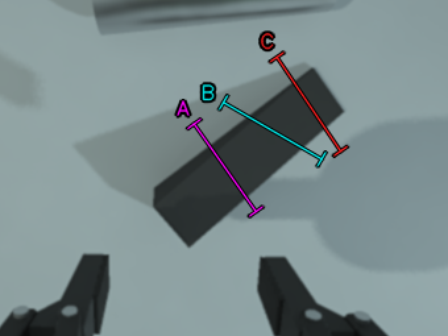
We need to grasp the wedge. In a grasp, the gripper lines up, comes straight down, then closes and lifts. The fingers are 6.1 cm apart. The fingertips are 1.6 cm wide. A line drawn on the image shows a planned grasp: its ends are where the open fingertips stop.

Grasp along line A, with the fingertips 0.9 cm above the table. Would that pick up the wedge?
Yes.
